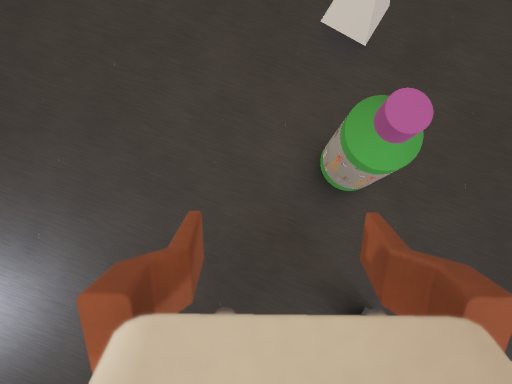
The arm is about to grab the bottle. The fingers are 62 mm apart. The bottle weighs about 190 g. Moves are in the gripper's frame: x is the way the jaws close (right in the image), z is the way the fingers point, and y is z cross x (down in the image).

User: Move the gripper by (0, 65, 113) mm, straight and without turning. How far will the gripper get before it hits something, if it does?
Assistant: All the way

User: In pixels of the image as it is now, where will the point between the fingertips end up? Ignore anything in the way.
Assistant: (270, 239)

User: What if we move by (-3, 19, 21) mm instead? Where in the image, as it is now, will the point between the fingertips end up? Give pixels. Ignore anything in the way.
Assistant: (272, 250)

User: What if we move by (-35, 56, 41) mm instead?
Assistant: (211, 289)
